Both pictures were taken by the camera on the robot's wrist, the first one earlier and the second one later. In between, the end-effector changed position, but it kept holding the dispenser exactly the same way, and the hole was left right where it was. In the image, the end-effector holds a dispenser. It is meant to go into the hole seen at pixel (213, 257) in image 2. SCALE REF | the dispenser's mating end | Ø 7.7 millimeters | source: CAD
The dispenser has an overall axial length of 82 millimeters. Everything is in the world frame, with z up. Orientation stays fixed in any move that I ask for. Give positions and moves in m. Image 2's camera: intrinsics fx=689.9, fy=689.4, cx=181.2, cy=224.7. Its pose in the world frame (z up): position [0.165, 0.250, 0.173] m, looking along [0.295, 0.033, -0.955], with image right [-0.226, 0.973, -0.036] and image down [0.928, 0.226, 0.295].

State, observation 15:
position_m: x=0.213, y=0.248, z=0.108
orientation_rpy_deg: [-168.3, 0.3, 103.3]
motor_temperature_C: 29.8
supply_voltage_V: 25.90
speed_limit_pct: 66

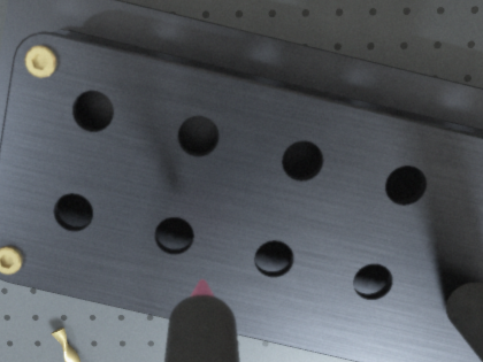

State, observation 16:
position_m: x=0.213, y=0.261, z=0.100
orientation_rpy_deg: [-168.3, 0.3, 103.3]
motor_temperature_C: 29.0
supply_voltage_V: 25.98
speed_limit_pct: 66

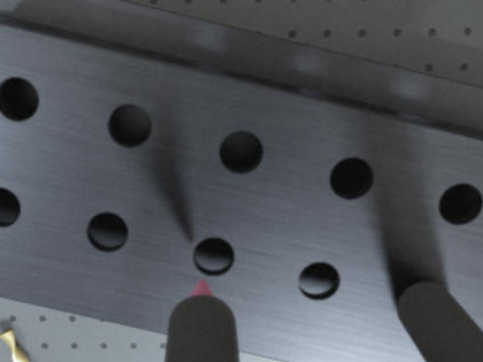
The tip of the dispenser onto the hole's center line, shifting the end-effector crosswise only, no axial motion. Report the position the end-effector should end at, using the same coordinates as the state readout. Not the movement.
x=0.210, y=0.262, z=0.100
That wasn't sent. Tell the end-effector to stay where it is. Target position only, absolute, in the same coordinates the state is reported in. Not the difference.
x=0.213, y=0.261, z=0.100
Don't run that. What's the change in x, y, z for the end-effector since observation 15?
x=0.000, y=0.013, z=-0.008
